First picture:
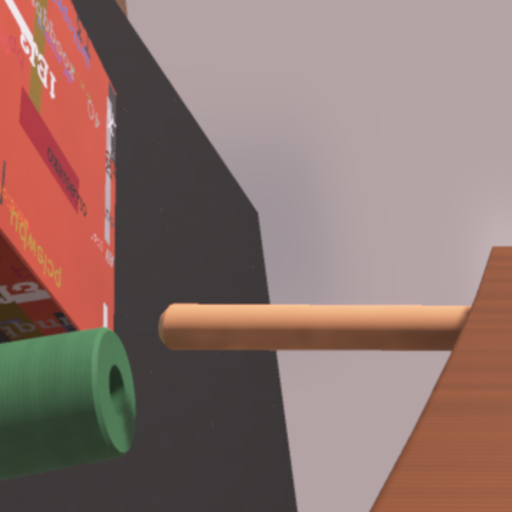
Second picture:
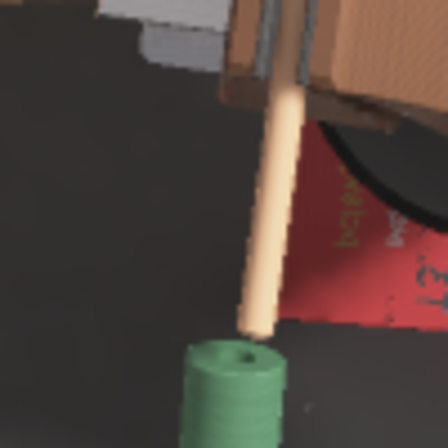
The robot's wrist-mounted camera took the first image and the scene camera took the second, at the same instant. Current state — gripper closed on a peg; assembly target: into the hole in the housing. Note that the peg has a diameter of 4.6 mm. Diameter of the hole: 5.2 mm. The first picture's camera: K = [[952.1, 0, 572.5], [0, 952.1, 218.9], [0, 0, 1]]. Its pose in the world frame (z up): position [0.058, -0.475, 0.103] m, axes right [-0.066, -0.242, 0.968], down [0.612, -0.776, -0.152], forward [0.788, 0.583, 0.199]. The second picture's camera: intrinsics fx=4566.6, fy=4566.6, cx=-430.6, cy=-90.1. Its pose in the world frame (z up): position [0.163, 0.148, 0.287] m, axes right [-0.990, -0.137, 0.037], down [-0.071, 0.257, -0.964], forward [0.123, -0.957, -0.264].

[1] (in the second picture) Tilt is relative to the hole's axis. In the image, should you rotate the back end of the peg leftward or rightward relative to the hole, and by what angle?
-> Leftward, 3°
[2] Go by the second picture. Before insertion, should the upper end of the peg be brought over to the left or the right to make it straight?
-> left
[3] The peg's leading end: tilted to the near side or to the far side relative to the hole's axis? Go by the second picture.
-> near side
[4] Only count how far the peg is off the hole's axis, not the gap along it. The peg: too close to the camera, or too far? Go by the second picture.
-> Too close
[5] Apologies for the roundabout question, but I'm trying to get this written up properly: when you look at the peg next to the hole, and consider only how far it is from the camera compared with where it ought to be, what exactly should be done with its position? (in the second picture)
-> Move it farther from the camera
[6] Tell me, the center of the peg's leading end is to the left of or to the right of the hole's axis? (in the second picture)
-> right
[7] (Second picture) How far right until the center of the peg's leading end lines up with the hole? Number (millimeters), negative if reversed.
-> -2
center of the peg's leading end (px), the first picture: (164,326)
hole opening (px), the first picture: (117,390)
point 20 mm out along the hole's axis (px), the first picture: (323,354)
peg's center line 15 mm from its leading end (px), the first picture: (312,327)
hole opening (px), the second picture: (236,356)
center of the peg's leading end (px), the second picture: (254,336)
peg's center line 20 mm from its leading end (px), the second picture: (275,184)
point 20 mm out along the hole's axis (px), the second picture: (247,212)
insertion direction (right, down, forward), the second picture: [-0.04, 0.96, 0.26]
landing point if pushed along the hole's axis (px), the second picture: (251,372)
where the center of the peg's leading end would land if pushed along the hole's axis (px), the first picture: (113,335)
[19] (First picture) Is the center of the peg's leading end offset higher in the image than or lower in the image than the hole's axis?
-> higher
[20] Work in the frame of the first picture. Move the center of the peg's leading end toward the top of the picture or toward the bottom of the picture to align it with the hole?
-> down
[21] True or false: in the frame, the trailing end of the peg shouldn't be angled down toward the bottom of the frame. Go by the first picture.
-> True
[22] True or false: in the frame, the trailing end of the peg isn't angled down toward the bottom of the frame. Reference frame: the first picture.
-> False
